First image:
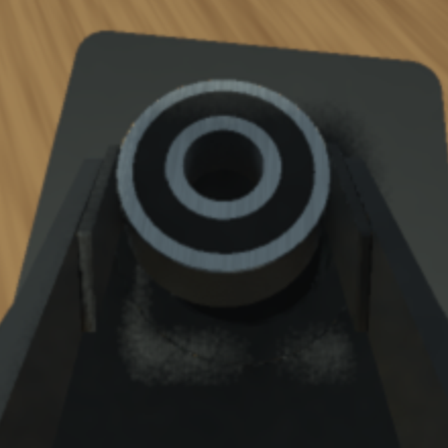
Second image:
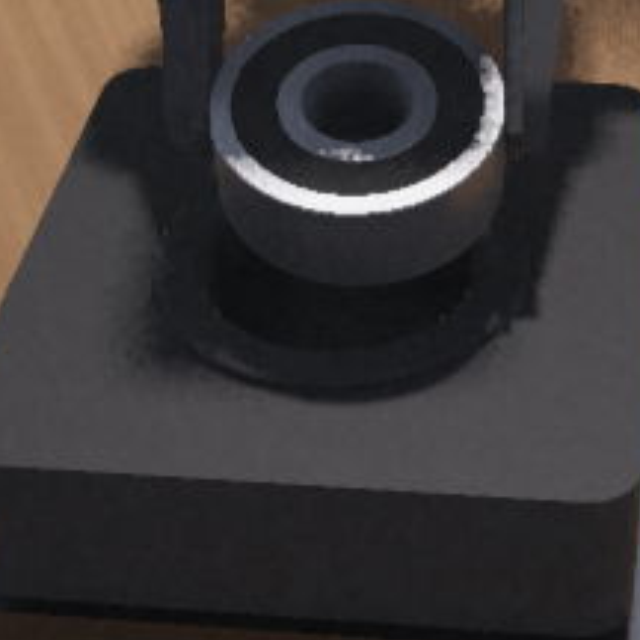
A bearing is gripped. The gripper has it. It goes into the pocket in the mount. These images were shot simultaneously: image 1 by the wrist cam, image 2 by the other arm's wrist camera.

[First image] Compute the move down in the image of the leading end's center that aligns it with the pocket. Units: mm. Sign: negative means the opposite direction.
-0.5

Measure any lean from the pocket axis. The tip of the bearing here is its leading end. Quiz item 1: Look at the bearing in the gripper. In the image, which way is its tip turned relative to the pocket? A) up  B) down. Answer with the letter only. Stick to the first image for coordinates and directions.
B

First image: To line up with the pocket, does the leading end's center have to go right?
yes

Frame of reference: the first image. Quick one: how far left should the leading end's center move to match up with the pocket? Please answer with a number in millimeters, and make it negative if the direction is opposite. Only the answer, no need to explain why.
-4.2
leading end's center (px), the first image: (223, 202)
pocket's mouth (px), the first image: (239, 219)
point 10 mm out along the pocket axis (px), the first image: (242, 207)
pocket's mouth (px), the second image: (339, 257)
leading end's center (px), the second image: (361, 174)
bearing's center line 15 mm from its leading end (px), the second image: (357, 101)
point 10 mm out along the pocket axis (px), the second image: (335, 203)
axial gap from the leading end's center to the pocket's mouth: 14.8 mm
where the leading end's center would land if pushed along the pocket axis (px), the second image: (367, 254)
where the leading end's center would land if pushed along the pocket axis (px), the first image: (221, 221)
